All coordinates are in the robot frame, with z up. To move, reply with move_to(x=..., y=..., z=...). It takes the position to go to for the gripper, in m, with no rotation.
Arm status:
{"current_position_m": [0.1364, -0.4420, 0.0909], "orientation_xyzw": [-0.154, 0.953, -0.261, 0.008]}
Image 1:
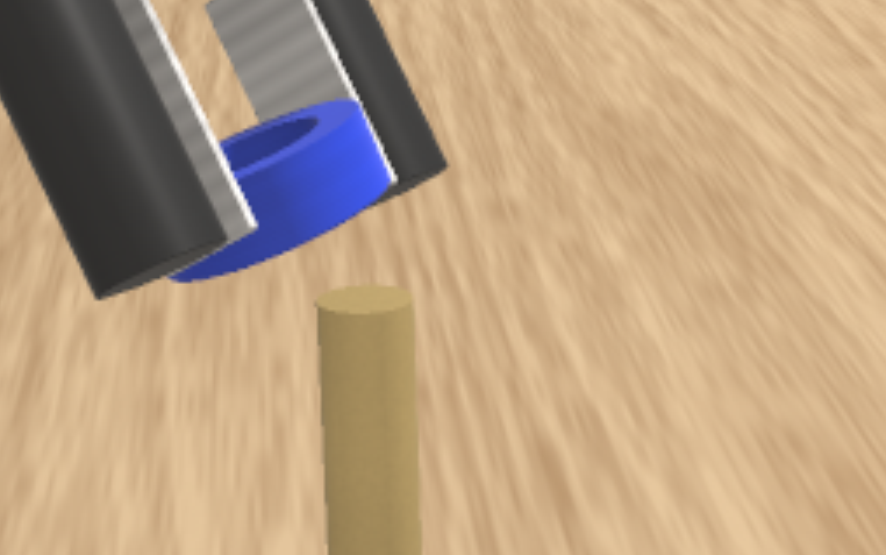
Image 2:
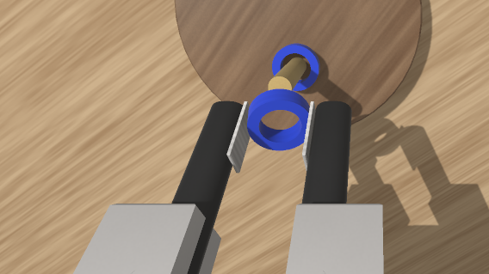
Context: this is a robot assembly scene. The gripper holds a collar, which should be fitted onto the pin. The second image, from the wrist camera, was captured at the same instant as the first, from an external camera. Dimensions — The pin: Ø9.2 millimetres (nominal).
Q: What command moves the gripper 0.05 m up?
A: move_to(x=0.1364, y=-0.4420, z=0.1409)
